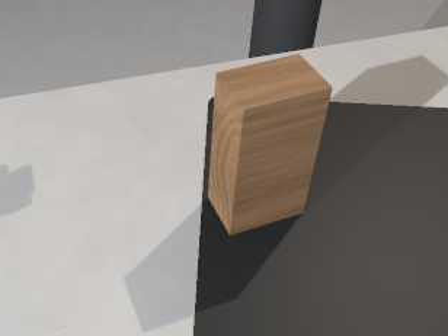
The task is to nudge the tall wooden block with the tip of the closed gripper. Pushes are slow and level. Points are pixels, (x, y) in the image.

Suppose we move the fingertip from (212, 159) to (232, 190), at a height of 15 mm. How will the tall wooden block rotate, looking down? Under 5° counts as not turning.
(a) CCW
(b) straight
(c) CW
a
